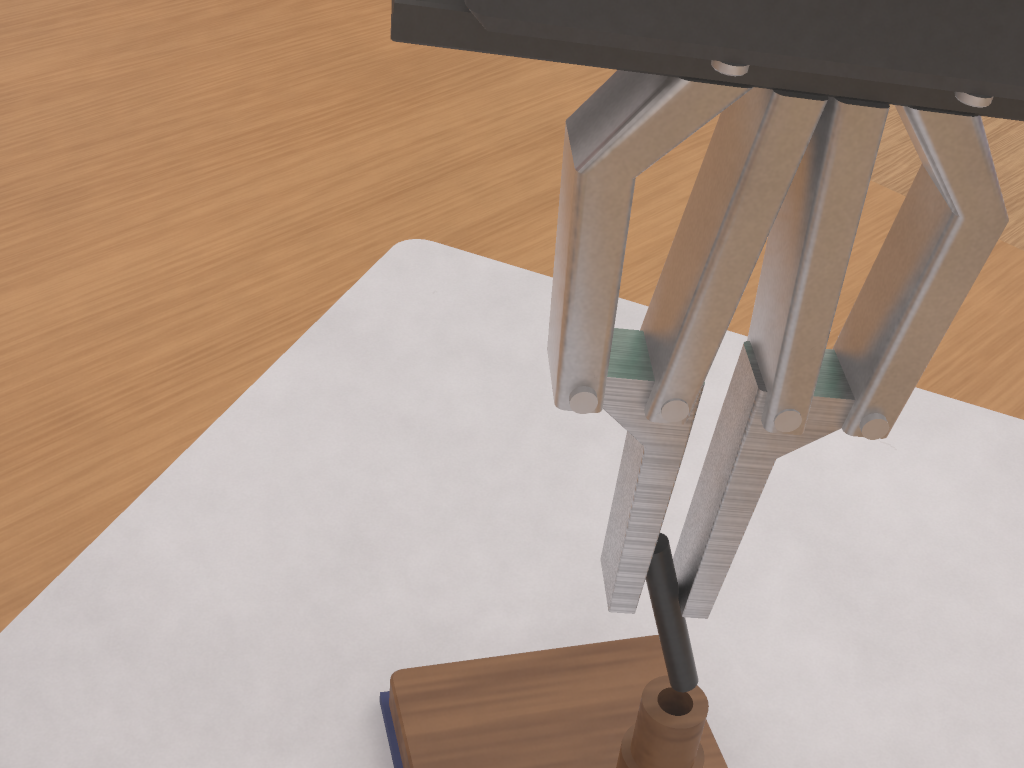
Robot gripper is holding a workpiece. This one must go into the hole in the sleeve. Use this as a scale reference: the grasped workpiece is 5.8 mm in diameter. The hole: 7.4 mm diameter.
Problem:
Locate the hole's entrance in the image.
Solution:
(675, 701)
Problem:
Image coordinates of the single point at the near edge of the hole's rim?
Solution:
(671, 715)
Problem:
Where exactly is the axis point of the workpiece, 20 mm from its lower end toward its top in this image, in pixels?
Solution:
(668, 613)
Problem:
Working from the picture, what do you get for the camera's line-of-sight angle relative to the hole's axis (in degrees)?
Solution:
41
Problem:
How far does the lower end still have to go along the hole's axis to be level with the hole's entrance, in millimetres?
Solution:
7.1 mm
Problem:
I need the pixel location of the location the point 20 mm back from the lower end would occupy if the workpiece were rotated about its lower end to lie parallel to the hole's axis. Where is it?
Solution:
(701, 612)
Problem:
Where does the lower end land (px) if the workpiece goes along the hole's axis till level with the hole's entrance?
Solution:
(678, 703)
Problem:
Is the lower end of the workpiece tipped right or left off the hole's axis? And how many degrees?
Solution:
17° right
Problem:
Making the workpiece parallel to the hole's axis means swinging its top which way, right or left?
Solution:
right
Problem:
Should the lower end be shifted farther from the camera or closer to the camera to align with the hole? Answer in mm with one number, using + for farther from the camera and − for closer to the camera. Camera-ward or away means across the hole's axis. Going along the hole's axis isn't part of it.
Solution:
+0.4
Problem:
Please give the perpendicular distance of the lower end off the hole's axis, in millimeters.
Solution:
0.8
